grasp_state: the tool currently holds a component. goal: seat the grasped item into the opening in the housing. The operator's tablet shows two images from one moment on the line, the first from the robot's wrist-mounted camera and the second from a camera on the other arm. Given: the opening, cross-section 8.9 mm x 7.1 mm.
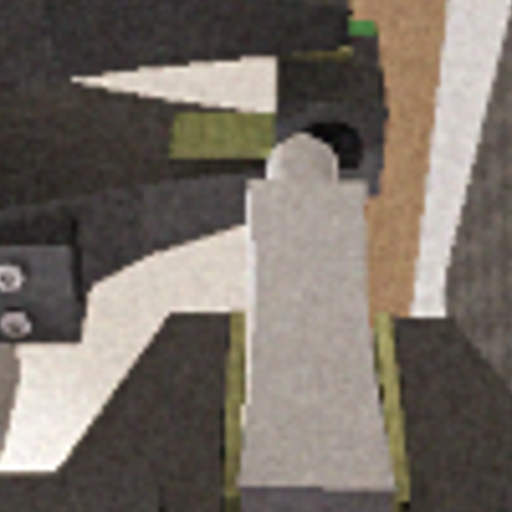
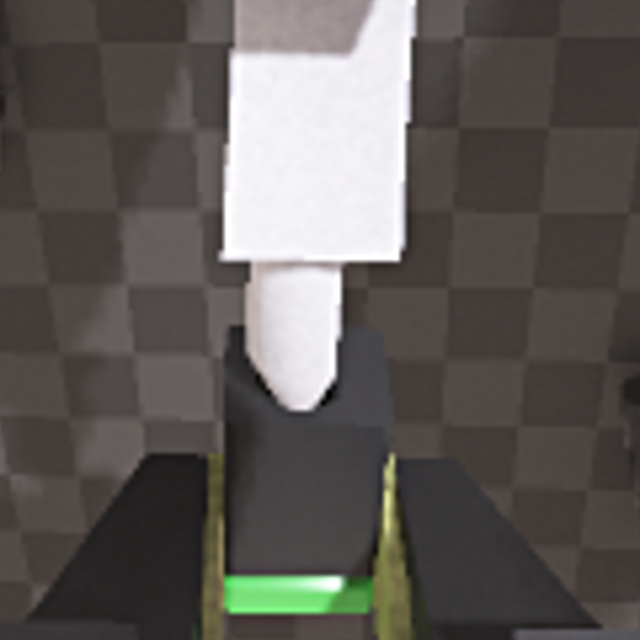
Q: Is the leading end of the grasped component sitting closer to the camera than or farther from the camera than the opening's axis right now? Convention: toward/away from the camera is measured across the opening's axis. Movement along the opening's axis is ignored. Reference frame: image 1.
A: closer

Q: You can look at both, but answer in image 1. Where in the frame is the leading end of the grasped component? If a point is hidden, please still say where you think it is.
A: [302, 146]

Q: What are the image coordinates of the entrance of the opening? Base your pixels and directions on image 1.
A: [329, 151]

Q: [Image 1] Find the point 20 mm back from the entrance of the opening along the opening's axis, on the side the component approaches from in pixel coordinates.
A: [335, 247]

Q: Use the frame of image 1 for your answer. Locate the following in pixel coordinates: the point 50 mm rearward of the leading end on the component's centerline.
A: [310, 438]

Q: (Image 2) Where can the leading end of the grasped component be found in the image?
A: [299, 395]

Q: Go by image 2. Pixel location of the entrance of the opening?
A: [306, 372]

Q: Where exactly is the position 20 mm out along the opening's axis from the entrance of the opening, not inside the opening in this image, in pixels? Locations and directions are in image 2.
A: [317, 156]

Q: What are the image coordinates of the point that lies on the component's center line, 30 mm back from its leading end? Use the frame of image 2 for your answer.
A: [317, 39]

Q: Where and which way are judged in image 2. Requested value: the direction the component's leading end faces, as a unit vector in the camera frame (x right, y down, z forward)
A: [-0.02, 0.75, 0.66]

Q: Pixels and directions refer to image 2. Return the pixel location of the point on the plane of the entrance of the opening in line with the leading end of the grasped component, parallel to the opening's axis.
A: [299, 397]

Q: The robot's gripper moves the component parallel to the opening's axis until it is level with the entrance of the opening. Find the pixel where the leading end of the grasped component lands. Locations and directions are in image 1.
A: [302, 146]
